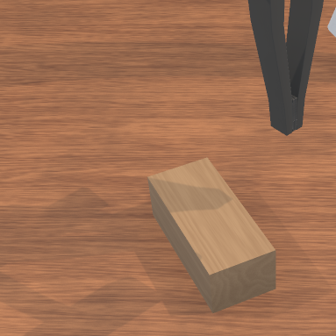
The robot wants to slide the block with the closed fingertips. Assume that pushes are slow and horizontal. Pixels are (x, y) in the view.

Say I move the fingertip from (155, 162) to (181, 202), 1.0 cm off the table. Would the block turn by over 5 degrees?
No.
